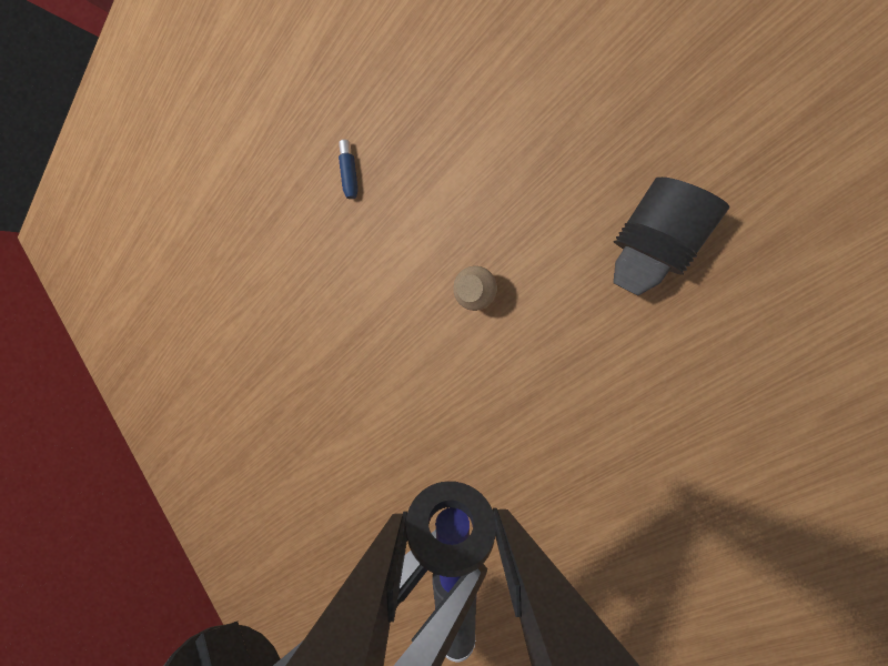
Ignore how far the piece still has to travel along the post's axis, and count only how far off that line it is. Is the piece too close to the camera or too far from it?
Too close
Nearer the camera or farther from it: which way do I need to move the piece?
Farther from it.
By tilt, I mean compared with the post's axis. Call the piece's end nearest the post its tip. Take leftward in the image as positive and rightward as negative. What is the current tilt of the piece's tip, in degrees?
3°
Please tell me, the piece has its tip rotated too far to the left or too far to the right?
Too far to the left.
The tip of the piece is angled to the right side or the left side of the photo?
It is angled to the left side.
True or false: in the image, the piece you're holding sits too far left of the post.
True
